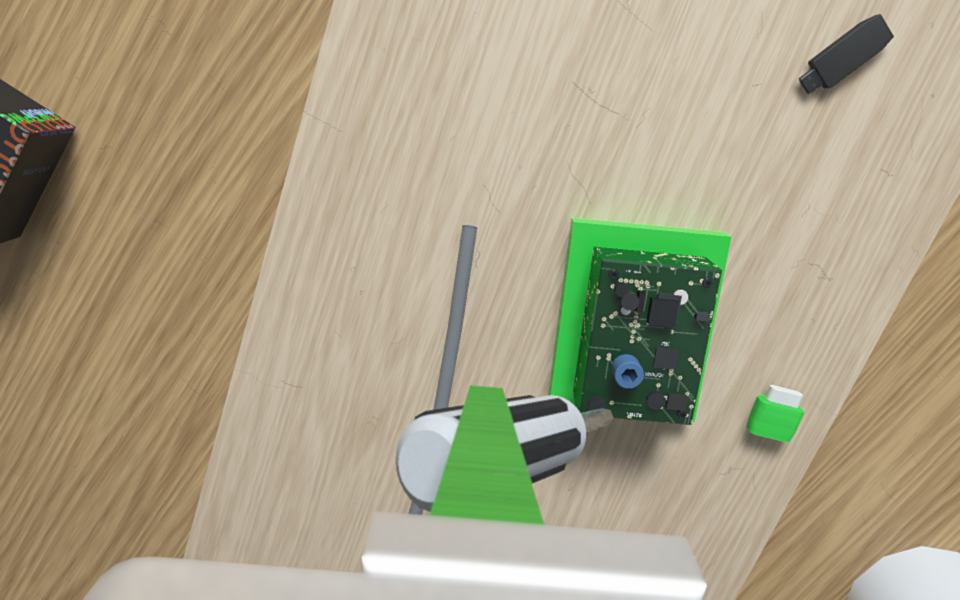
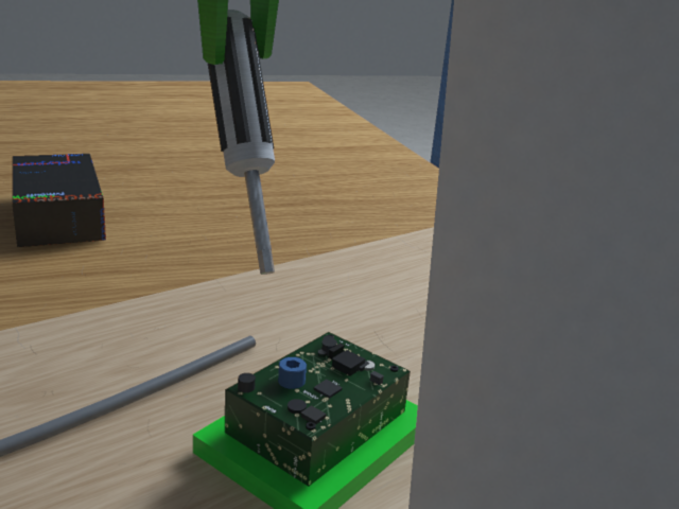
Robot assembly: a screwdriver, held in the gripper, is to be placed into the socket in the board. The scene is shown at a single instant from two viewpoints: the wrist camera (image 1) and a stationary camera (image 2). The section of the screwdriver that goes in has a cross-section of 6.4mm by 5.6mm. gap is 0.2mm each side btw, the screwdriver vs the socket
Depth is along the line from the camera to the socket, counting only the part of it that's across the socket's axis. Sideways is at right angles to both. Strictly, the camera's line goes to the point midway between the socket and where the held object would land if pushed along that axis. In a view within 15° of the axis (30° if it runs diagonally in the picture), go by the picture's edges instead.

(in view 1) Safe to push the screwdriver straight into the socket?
Not yet. Tilt the screwdriver's rear end 18.4 deg right and 29.7 deg away from the camera, pivoting on its tip. Move the screwdriver 14.4 mm right and 6.7 mm away from the camera. Then slide it straight in.
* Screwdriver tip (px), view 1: (605, 416)
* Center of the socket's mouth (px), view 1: (629, 375)
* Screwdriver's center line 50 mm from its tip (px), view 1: (549, 432)
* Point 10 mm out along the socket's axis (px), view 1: (634, 385)
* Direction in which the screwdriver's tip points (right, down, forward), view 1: [0.49, 0.05, 0.87]
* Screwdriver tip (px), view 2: (267, 273)
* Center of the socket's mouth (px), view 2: (292, 364)
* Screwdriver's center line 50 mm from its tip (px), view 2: (249, 159)
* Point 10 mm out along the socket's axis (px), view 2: (293, 344)
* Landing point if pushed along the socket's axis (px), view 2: (264, 350)
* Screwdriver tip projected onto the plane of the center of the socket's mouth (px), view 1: (590, 374)
